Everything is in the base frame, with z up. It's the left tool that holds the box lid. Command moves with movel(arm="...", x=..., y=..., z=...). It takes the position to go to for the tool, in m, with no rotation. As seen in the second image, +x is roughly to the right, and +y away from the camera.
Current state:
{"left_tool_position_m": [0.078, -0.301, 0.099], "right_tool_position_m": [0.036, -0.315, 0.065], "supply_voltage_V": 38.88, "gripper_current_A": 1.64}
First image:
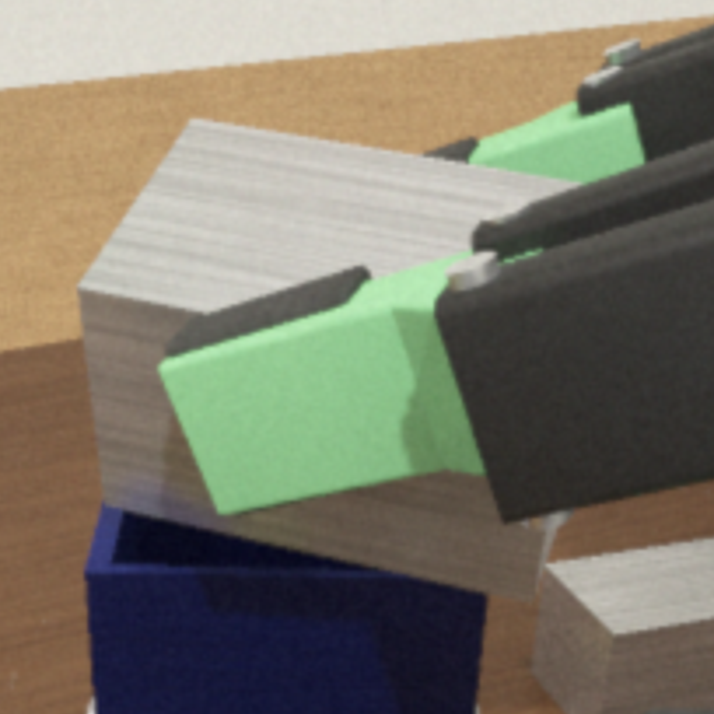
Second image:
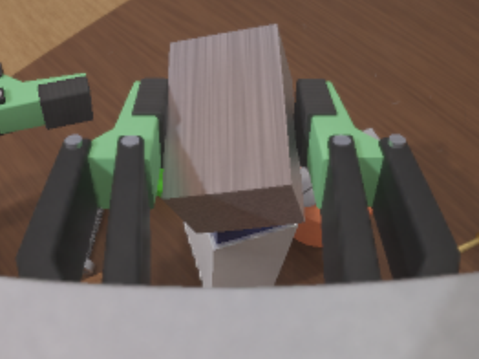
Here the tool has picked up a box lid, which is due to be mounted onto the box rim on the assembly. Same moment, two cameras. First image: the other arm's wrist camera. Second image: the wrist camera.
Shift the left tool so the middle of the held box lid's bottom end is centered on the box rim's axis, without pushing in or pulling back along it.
movel(arm="left", x=0.075, y=-0.293, z=0.099)
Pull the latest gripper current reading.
1.64 A
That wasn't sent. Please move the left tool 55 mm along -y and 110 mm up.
movel(arm="left", x=0.078, y=-0.356, z=0.209)
